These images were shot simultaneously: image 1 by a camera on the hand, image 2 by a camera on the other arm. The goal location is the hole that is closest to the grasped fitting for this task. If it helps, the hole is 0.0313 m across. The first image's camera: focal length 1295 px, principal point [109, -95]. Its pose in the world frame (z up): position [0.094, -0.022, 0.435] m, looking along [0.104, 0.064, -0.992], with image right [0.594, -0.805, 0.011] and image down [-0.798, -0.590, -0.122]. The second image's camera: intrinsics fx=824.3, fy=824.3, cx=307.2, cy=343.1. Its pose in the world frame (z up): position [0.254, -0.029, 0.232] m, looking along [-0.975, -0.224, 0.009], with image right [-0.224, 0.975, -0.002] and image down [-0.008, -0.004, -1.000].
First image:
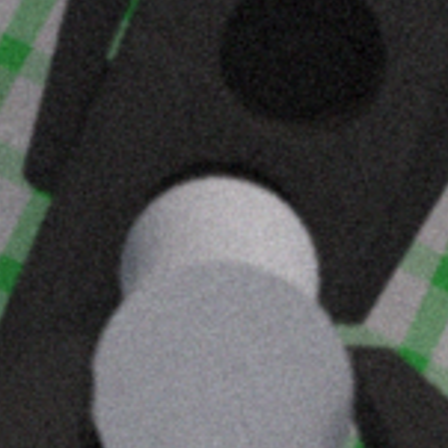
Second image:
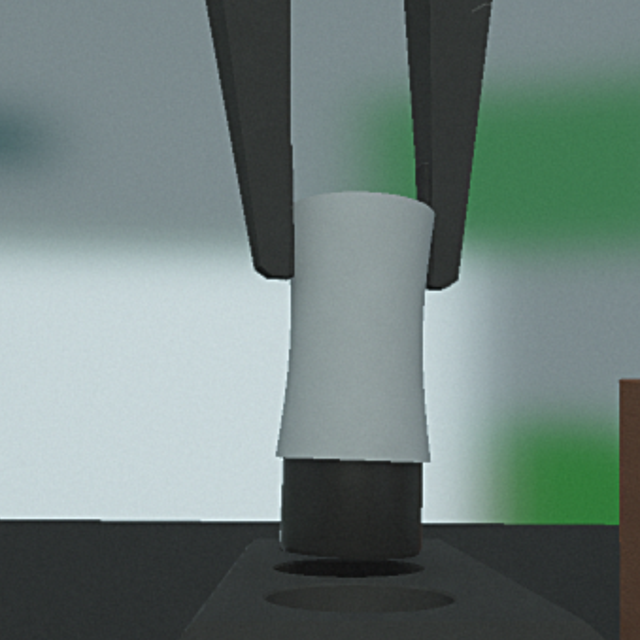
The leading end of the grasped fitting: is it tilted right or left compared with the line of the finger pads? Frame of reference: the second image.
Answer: left
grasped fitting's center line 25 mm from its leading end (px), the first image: [219, 286]
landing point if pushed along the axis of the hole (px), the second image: [350, 567]
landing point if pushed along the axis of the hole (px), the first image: [217, 243]
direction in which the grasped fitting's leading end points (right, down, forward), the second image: [-0.04, 0.99, -0.14]
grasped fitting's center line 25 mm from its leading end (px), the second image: [353, 433]
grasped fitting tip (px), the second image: [350, 551]
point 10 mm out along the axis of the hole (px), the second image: [347, 519]
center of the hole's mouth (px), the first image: [219, 245]
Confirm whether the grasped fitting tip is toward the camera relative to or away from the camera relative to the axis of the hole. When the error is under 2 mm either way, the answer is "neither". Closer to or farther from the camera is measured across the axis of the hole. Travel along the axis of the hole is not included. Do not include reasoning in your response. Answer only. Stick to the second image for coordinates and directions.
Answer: neither
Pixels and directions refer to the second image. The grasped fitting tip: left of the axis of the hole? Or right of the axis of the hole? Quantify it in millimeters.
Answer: 0.4 mm right
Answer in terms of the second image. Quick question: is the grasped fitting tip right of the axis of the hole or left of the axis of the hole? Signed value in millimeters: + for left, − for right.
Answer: -0.4
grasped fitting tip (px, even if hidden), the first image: [218, 248]
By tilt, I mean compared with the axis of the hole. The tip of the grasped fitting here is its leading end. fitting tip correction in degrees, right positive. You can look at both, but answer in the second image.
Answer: 2.1
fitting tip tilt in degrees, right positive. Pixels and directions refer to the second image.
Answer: -2.1
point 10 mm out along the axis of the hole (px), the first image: [221, 260]
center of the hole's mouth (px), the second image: [348, 567]
